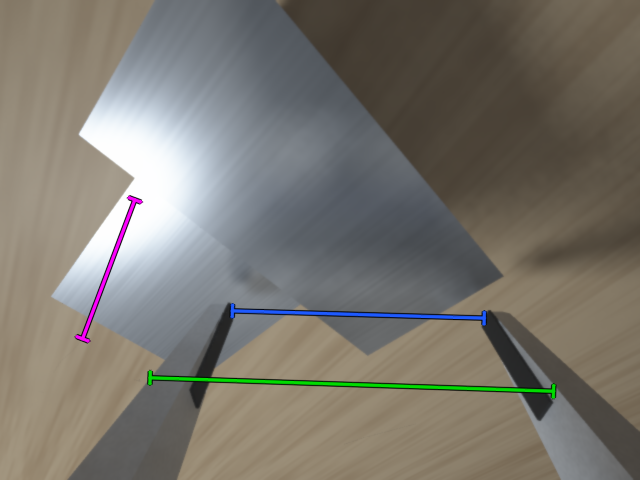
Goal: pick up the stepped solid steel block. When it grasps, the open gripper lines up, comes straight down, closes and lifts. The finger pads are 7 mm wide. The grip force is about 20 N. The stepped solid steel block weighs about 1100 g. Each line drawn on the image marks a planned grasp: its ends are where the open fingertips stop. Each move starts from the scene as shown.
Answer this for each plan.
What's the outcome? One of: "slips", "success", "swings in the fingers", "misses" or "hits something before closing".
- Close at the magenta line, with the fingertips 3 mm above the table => hits something before closing
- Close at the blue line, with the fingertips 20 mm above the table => misses
